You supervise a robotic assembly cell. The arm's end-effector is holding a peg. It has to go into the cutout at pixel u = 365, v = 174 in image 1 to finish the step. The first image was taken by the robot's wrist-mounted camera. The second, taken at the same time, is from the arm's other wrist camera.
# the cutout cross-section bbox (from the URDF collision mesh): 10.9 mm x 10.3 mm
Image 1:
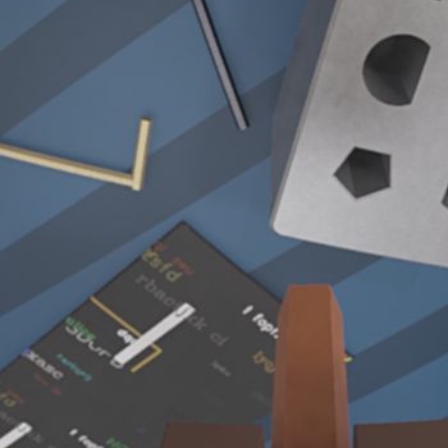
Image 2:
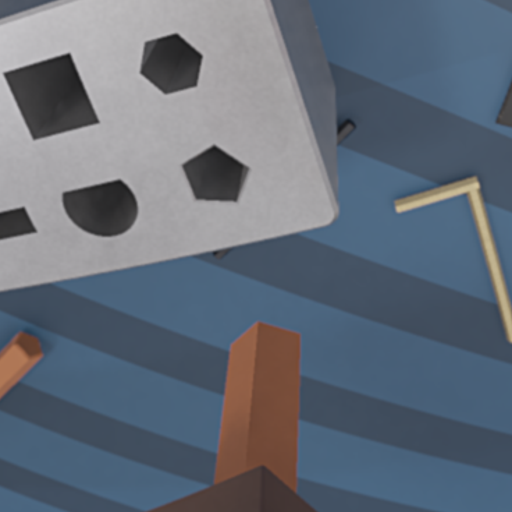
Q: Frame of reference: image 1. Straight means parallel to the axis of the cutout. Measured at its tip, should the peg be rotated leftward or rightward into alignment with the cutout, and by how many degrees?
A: Leftward, 2°
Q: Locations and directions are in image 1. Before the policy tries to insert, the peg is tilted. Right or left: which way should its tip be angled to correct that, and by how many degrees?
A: Left, 2 degrees
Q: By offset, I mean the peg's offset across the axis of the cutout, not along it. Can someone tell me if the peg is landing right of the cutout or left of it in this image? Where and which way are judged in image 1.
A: It's landing left of it.
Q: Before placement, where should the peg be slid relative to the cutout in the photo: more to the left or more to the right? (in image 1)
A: It should be slid more to the right.
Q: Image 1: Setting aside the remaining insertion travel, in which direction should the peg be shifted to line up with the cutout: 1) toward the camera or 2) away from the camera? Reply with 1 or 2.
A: 1
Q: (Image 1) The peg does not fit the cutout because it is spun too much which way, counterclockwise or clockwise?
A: counterclockwise
